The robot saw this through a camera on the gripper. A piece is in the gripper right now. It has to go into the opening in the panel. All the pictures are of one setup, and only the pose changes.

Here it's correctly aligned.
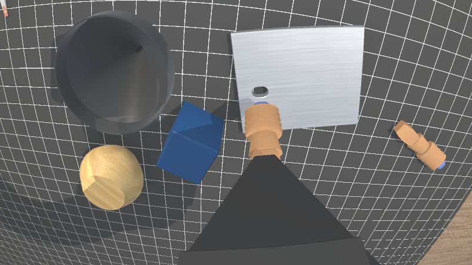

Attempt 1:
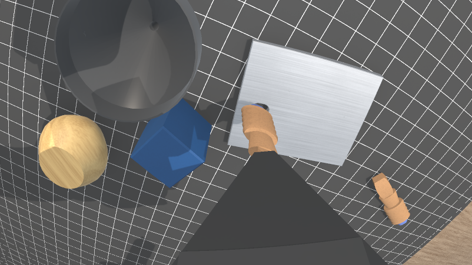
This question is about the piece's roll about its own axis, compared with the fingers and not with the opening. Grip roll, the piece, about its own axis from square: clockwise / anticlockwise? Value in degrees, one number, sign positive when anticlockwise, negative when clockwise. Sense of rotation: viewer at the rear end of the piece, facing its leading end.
-31.7

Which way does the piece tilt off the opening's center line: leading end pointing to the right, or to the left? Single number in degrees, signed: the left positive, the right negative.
3.0

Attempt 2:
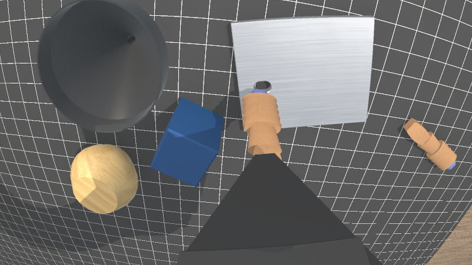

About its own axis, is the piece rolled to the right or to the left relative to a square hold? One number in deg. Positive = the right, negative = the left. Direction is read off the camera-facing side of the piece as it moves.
10.5

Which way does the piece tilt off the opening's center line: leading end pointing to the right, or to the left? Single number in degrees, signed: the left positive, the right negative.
0.6

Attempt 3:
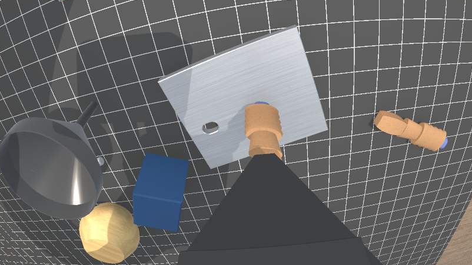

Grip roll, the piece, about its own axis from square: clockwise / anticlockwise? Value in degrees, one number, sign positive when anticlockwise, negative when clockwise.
-11.6

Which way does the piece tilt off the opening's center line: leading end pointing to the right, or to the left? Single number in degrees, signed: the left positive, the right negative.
-2.2

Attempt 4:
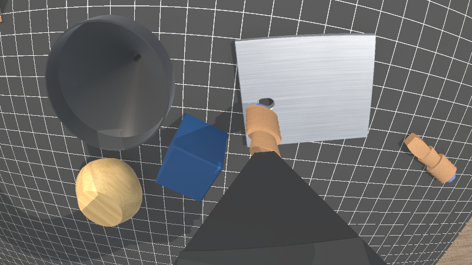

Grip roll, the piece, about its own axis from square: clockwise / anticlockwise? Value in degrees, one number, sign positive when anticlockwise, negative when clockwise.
-28.5

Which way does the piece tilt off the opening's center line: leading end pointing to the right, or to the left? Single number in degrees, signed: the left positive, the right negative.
0.0
